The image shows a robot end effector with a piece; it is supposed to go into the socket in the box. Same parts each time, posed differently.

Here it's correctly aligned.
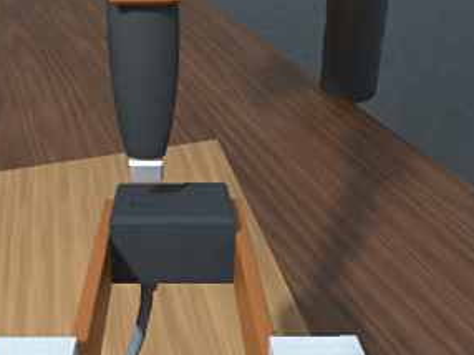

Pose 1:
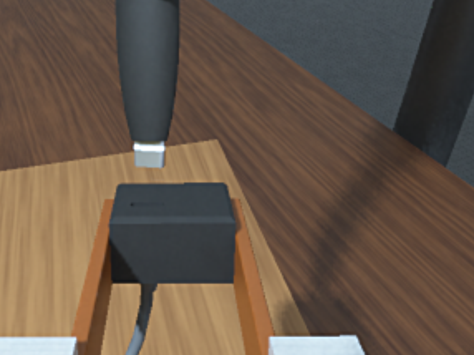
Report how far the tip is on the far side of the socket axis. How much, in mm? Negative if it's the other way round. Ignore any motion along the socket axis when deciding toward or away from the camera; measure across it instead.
4.6
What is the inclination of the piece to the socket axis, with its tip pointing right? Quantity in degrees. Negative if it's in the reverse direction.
0
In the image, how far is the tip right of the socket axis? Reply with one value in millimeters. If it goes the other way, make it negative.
0.7
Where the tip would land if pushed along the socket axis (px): [150, 196]
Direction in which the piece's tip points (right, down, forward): [0.01, 0.98, 0.17]
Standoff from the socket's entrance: 7.4 mm

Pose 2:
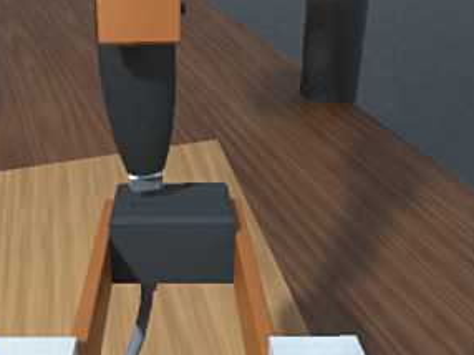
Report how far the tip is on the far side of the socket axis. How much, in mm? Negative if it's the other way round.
1.7
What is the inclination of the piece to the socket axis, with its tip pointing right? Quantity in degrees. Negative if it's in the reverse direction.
2
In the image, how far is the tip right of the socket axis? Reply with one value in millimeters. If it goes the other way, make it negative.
0.0
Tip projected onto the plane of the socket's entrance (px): [147, 201]
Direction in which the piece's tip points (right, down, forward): [0.03, 0.76, 0.65]
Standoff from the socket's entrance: 3.3 mm

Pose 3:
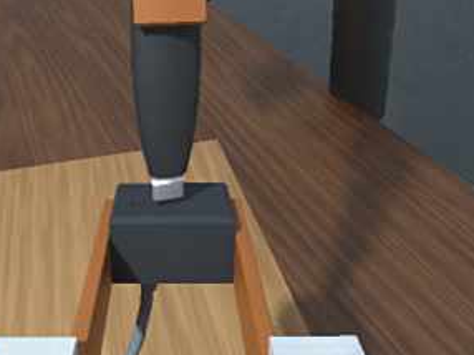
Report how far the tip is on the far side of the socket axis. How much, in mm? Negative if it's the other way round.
-0.6
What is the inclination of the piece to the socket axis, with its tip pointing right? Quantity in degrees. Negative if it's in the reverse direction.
0
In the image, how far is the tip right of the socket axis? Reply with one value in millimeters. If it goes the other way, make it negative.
4.8
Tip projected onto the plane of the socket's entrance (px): [168, 205]
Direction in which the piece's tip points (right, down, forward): [0.01, 0.92, 0.38]
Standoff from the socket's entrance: 1.9 mm

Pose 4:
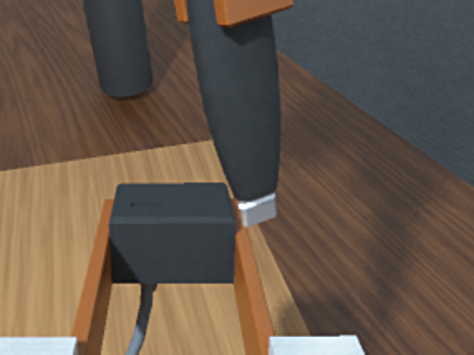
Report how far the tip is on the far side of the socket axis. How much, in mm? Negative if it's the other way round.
-18.3
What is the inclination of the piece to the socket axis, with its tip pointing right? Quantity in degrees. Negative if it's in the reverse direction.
10
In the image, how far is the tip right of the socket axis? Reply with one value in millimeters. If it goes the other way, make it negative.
23.3
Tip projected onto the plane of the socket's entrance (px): [258, 246]
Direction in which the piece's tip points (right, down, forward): [0.19, 0.91, 0.38]
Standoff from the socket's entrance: 5.7 mm

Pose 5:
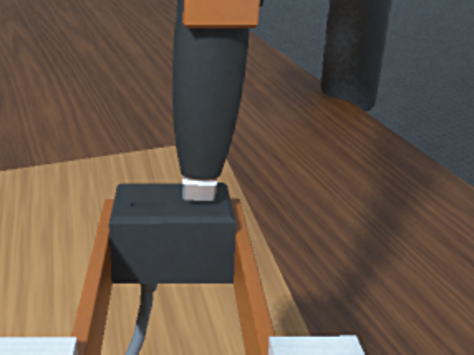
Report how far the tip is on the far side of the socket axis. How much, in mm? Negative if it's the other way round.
-1.9
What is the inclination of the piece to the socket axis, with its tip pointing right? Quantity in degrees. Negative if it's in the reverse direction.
-3
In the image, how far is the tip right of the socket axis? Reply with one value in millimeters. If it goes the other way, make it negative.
11.5
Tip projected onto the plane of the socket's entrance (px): [198, 207]
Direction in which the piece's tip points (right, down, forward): [-0.05, 0.91, 0.42]
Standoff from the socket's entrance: 2.3 mm

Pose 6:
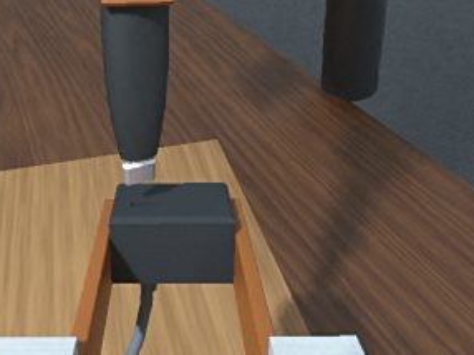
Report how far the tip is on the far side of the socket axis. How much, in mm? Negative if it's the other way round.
0.1
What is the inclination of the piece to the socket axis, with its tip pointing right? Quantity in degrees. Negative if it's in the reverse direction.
0
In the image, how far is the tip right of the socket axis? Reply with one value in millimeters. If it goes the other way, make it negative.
-1.5
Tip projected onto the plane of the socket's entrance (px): [140, 204]
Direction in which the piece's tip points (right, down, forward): [0.01, 0.94, 0.35]
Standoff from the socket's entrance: 5.6 mm

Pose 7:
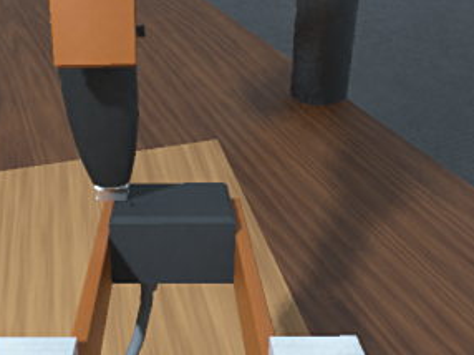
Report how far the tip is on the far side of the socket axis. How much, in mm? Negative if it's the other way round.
2.9
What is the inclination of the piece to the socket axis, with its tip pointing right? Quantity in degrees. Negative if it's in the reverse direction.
2
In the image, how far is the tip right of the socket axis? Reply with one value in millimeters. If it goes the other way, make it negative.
-7.6
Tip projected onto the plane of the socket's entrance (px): [113, 200]
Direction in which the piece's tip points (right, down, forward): [0.02, 0.73, 0.68]
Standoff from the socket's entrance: 0.6 mm
